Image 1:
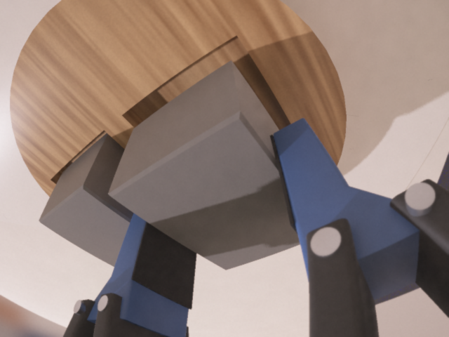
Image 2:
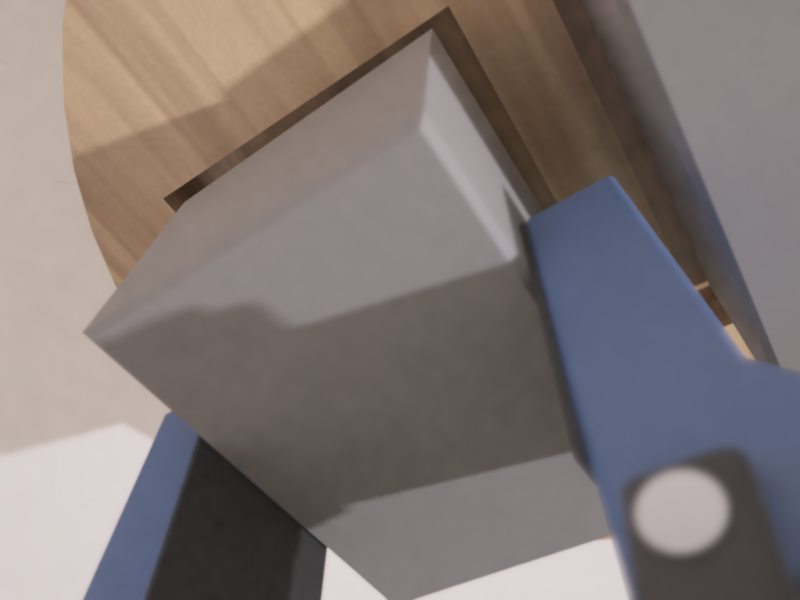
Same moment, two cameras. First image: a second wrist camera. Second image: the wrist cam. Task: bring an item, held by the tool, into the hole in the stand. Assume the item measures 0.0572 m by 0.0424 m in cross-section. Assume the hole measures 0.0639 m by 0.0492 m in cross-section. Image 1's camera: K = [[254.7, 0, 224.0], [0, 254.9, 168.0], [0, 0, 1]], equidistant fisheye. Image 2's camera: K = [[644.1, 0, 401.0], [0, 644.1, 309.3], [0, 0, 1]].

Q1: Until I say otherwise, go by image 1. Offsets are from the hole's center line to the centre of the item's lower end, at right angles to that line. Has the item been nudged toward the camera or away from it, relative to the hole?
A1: Away from it
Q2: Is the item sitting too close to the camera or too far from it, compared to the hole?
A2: Too far
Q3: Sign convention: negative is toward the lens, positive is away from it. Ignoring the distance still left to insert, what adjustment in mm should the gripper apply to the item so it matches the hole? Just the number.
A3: -3
